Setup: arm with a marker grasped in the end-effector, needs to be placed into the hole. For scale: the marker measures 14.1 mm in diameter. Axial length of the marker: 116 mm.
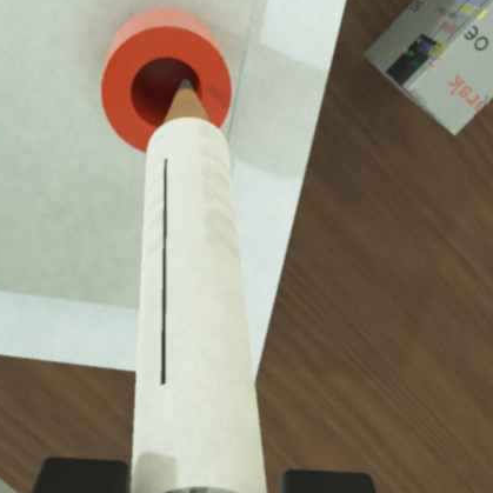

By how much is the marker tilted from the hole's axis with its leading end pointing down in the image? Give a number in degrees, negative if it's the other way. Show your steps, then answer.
Leading end at (185, 82)
50 mm back along its center line: (190, 222)
If it were straight, that would be at (199, 157)
The difference has a component of 67.7 px down in the image
At about 6.33 px/mm, that's 67.7 / 6.33 = 10.7 mm
Its tail end leans asin(10.7 / 50) = 12° that way, so its leading end points up in the image
=> -12
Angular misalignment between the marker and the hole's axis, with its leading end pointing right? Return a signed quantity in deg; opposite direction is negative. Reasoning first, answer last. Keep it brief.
Leading end at (185, 82)
50 mm back along its center line: (190, 222)
If it were straight, that would be at (199, 157)
The difference has a component of 7.8 px left
At about 6.69 px/mm, that's 7.8 / 6.69 = 1.2 mm
Its tail end leans asin(1.2 / 50) = 1° that way, so its leading end points right
=> +1
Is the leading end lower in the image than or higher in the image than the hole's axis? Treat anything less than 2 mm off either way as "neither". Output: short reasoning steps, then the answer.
Leading end at (185, 82), hole at (166, 93)
Gap along the axis ≈ 4.4 mm
Pushed straight in, it lands at (184, 77)
Its miss has a component of 15.5 px up in the image
Scale that way ≈ 4.83 px/mm
Offset = 15.5 / 4.83 = 3.2 mm
=> Higher
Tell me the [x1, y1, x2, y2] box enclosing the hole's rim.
[130, 57, 202, 128]
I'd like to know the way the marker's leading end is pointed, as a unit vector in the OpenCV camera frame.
[0.00, -0.61, 0.79]
